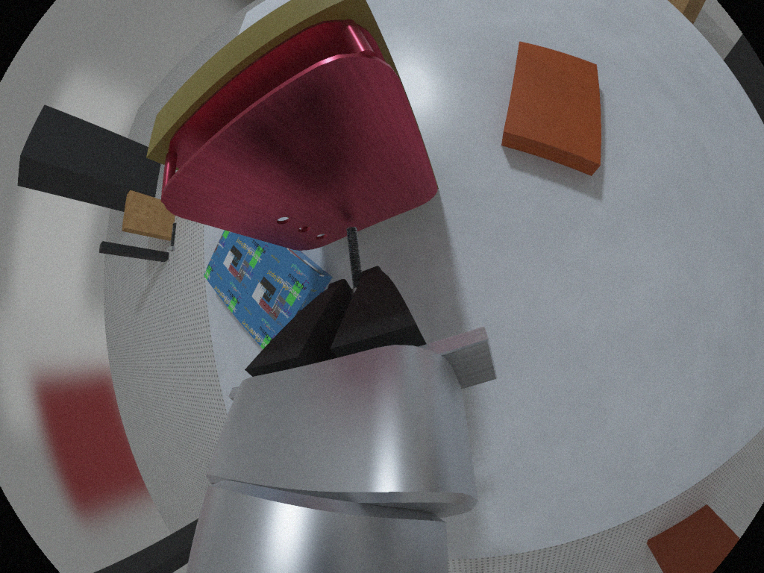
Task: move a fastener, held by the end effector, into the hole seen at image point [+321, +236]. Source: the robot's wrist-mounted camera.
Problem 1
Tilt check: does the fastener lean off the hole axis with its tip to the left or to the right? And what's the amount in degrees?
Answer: 9 deg right
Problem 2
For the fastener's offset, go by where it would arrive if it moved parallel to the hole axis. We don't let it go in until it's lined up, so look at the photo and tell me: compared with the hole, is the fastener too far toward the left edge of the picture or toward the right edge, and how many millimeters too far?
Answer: Toward the right edge, 17.5 mm
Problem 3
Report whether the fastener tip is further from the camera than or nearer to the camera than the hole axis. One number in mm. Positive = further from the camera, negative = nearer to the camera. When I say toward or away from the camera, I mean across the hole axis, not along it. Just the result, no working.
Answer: -6.9
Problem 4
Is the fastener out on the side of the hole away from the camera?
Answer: No
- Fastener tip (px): (351, 228)
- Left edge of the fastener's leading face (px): (346, 228)
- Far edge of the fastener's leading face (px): (351, 229)
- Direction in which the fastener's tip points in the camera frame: [-0.13, -0.98, 0.12]
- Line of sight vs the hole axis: 68 deg
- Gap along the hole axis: 2.8 mm
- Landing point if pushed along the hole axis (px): (350, 223)
